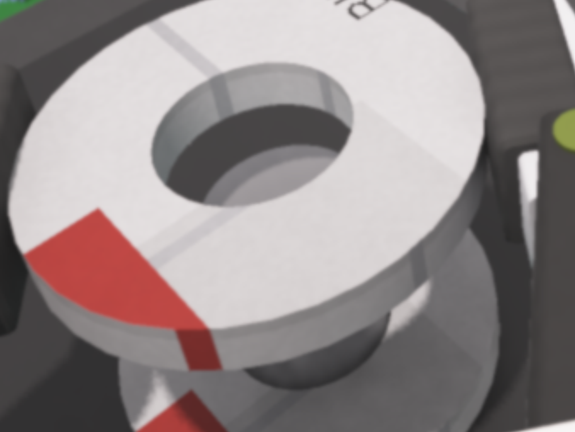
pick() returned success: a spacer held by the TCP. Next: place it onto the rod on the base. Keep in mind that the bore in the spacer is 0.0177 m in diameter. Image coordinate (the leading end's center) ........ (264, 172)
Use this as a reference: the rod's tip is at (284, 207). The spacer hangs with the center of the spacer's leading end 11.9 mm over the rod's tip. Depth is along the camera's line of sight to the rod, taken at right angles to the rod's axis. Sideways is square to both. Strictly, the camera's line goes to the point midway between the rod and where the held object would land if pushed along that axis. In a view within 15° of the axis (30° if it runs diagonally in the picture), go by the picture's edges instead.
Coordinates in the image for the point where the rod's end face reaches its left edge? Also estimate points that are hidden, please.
(199, 233)

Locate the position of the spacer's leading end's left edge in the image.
(28, 243)

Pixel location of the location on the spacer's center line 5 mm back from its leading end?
(254, 133)

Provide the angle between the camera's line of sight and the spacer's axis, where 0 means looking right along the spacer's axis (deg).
45°

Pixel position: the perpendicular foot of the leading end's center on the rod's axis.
(263, 123)

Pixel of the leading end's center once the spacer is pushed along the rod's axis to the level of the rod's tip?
(286, 256)

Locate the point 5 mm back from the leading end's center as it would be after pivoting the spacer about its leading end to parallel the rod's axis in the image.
(254, 133)

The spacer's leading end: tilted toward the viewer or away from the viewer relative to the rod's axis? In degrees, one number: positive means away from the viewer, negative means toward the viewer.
-1

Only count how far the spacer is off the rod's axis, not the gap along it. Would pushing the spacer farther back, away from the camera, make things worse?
No

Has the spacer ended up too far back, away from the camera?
No
